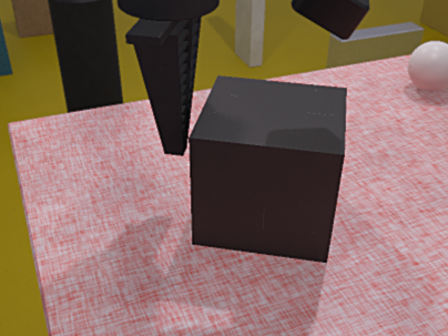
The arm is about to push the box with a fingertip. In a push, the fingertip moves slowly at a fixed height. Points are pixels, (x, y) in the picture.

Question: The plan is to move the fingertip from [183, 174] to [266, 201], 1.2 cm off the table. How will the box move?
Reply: It slides along with almost no turn.

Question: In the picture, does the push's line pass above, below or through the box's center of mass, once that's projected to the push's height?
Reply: Through it

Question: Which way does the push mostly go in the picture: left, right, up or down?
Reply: right
